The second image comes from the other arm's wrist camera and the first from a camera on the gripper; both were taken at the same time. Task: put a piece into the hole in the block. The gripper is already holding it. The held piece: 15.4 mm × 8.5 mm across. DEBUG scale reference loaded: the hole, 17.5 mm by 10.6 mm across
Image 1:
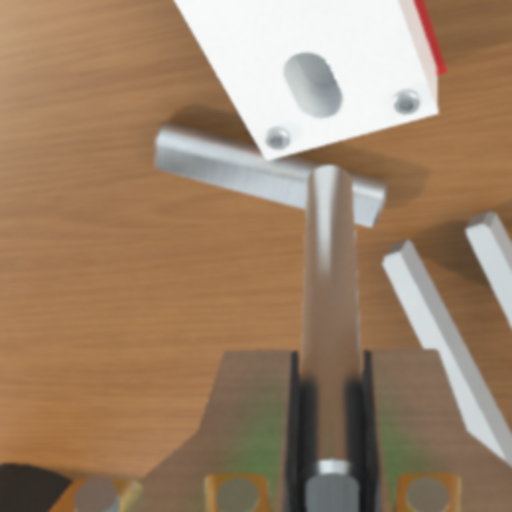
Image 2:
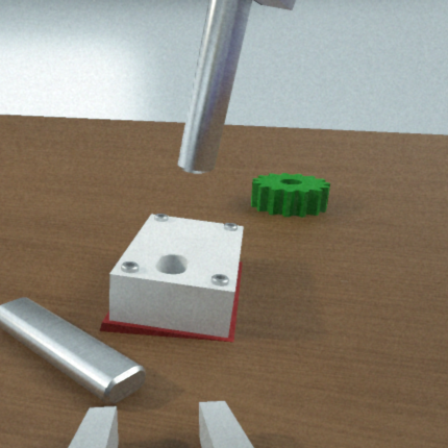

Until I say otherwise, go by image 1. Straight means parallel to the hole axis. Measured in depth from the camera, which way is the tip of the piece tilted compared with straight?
Away from the camera
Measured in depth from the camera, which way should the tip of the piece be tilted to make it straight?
Toward the camera
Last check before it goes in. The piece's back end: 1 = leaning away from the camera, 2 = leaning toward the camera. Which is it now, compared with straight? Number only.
2
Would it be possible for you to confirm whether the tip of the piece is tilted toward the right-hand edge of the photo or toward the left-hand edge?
It is tilted toward the left-hand edge.
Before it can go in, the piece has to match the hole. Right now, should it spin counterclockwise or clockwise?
counterclockwise
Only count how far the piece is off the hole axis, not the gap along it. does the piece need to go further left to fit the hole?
yes
